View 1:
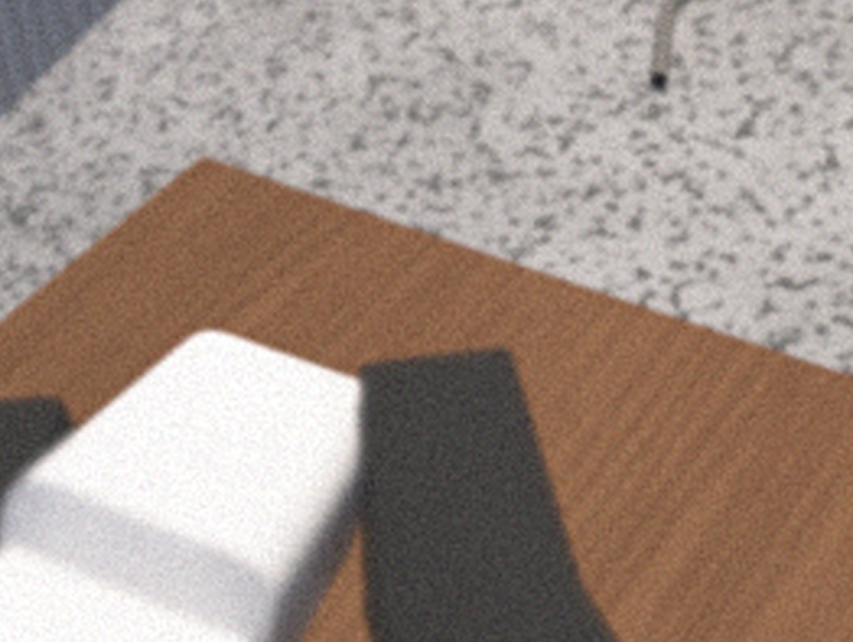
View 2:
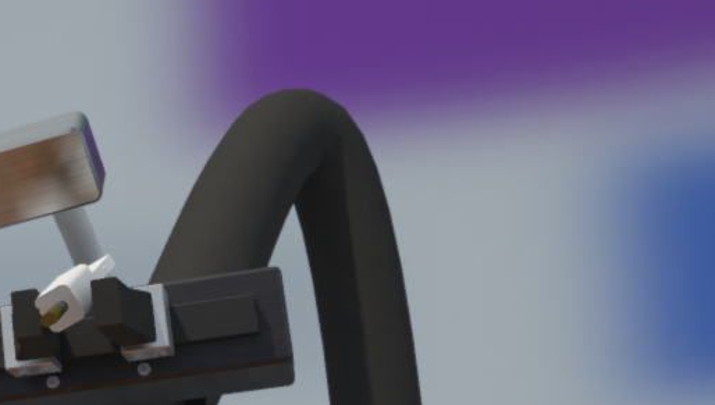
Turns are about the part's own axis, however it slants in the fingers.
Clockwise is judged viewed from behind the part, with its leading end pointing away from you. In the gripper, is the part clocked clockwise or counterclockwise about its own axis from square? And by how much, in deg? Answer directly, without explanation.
clockwise, 23 degrees
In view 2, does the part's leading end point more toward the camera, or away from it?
toward
